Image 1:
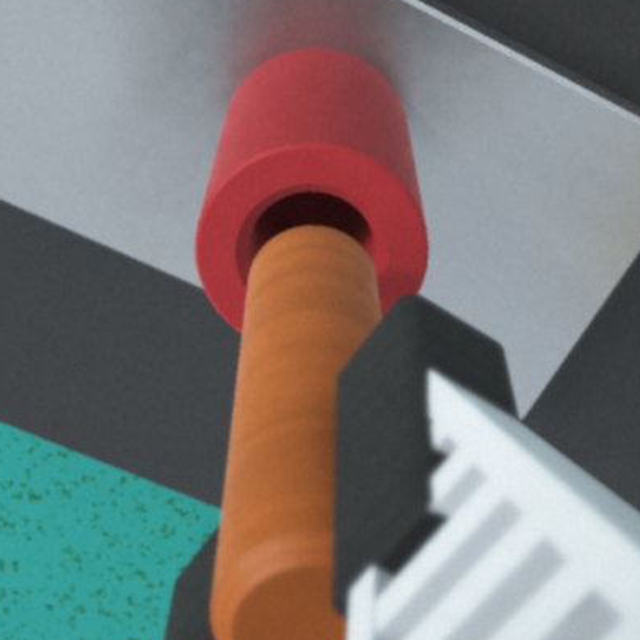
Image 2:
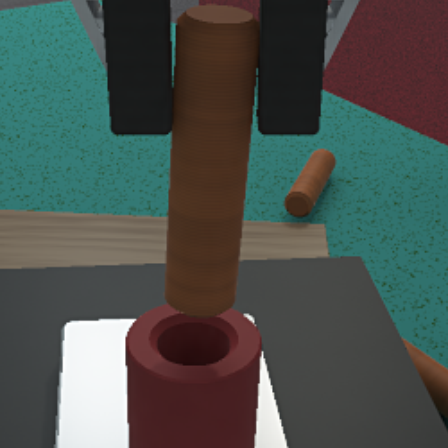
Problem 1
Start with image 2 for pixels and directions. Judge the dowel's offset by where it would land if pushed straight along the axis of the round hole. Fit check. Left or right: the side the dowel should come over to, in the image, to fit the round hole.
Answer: Left
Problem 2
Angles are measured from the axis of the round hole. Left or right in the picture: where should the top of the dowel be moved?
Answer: Left
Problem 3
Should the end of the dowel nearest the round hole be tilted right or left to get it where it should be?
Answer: right
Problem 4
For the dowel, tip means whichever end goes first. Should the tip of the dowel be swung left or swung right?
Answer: It should be swung right.
